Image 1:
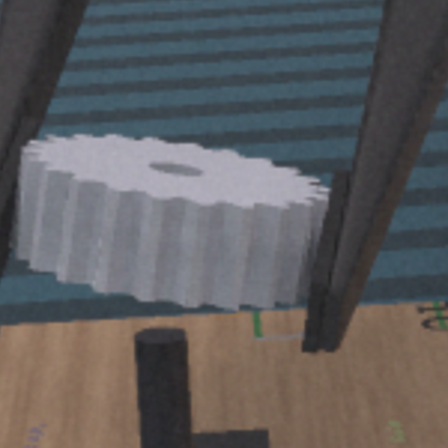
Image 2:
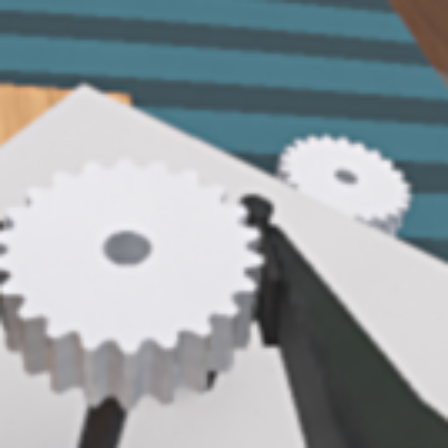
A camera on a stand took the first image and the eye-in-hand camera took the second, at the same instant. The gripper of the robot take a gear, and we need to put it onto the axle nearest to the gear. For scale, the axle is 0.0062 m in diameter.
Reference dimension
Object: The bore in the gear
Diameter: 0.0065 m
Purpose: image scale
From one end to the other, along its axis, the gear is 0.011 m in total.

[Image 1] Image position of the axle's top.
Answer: [160, 334]

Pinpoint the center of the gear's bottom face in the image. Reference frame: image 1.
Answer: [162, 266]

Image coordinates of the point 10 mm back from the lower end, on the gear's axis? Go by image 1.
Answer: [174, 181]

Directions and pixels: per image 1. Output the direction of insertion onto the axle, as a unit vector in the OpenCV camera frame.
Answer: [0.05, 0.97, 0.23]

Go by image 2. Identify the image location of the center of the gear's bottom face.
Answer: [126, 306]

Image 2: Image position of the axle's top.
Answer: [121, 357]

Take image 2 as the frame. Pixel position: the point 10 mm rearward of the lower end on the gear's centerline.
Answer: [126, 256]

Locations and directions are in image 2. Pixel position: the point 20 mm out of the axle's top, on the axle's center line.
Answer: [150, 253]

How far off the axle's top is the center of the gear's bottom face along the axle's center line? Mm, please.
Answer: 8.7 mm

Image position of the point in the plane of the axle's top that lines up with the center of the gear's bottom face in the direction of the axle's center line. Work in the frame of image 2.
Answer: [115, 350]

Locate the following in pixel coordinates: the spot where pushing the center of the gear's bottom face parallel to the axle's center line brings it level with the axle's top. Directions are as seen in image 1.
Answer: [166, 338]

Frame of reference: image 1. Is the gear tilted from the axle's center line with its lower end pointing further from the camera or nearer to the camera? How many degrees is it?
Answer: nearer, 3 degrees

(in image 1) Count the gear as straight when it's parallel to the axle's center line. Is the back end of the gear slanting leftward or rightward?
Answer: It slants rightward.

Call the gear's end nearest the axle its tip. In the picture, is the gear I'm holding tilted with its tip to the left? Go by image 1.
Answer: Yes

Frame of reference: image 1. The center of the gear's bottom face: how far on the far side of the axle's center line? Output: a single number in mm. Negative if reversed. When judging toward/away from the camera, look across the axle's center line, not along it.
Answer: -1.4

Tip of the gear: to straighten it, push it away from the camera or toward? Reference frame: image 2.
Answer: Toward

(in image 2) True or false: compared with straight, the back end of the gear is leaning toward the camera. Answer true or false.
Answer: true
